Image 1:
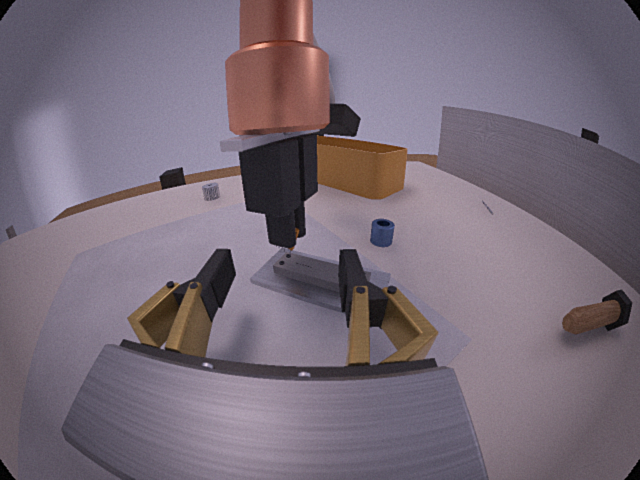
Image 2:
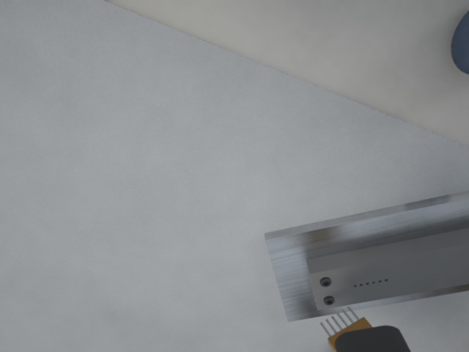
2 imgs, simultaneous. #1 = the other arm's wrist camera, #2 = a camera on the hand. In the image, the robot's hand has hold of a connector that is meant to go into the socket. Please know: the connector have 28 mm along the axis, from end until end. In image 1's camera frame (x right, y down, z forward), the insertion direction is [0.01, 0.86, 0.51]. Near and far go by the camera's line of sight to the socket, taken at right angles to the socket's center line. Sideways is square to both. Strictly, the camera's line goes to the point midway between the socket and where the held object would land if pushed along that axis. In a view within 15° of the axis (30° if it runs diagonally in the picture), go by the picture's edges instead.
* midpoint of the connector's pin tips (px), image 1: (283, 250)
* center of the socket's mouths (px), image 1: (304, 265)
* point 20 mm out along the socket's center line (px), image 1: (302, 244)
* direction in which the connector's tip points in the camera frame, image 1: [-0.26, 0.67, 0.70]
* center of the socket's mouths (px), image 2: (370, 283)
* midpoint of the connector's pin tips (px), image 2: (334, 314)
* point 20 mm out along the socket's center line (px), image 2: (392, 326)
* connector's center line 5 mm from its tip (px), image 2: (342, 325)
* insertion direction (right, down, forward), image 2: [0.00, -0.45, 0.90]
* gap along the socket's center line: 10.6 mm
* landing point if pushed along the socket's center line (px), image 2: (327, 293)
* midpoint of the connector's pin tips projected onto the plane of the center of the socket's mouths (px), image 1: (284, 260)

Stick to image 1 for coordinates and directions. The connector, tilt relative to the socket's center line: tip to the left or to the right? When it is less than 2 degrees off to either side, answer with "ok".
left

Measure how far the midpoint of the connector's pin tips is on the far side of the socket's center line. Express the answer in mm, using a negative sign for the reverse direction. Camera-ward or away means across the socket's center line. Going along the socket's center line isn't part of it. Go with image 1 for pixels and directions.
8.5

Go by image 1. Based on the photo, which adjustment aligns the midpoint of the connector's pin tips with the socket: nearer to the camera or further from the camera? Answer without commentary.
nearer

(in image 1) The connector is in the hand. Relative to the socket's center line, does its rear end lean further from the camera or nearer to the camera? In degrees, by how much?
nearer, 17 degrees

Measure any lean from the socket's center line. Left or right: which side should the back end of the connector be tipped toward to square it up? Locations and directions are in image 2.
Left
